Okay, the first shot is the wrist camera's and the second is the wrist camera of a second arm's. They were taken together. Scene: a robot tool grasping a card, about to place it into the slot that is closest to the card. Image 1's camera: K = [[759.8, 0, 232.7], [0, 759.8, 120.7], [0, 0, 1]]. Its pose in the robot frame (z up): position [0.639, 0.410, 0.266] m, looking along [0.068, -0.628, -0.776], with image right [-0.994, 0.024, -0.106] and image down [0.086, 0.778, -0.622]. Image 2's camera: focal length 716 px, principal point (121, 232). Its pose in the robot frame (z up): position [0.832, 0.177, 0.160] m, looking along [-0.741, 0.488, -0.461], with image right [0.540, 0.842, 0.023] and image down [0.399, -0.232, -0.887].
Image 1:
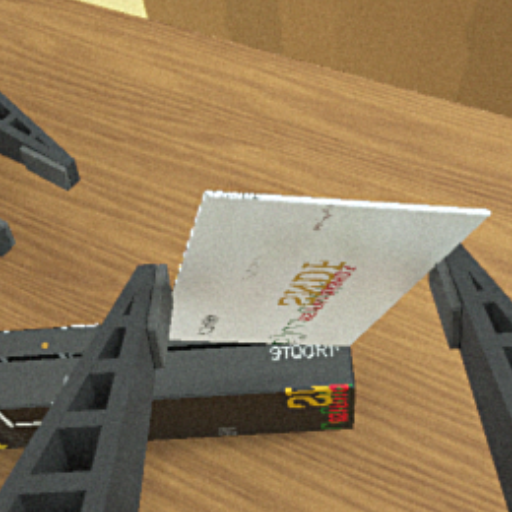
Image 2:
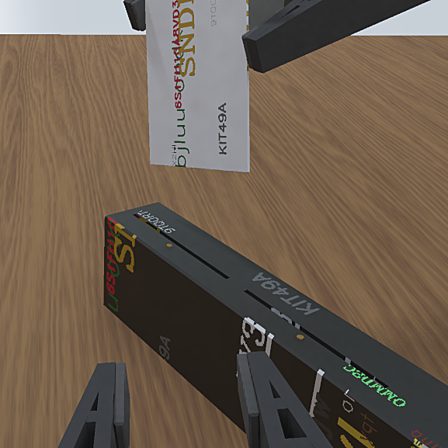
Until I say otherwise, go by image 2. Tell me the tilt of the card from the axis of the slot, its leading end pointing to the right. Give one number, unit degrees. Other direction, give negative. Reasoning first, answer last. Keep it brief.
Leading end at (195, 168)
50 mm back along its center line: (192, 19)
If it were straight, that would be at (206, 21)
The difference has a component of 14.3 px to the left
At about 3.08 px/mm, that's 14.3 / 3.08 = 4.6 mm
Its upper end leans asin(4.6 / 50) = 5° that way, so its leading end points to the right
Answer: 5
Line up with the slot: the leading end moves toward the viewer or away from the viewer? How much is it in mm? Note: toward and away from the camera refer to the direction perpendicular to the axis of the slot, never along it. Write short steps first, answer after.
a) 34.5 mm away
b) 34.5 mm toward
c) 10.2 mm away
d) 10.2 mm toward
Image 2: leading end at (195, 168), slot at (177, 243)
Image 1: leading end at (254, 341), slot at (243, 343)
Let g be the gap along the axis, d the offset away from image 2's camera, and s the offset to the right in image 2
s ≈ 4.4 mm
In image 2 it looks 26.7 mm out along the axis: 0.88 g + 0.47 d = 26.7
In image 1 it looks -0.1 mm out along the axis: 0.39 g - 0.71 d - 0.59 s = -0.1
Solving: g = 24.9 mm, d = 10.2 mm
Answer: d
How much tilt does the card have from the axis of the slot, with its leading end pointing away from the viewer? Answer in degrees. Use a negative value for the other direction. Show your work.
If it were straight, the card would be seen about 68° from end-on
It's seen about 85° from end-on
Its upper end leans 85 - 68 = 17° away from the viewer, so its leading end points toward the viewer
Answer: -17
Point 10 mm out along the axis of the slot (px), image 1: (240, 330)
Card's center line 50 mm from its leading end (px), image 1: (301, 275)
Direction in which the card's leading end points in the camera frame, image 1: [-0.18, 0.53, 0.83]
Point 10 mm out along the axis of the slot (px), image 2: (179, 218)
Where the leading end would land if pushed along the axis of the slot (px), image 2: (190, 231)
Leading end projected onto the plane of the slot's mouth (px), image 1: (261, 374)
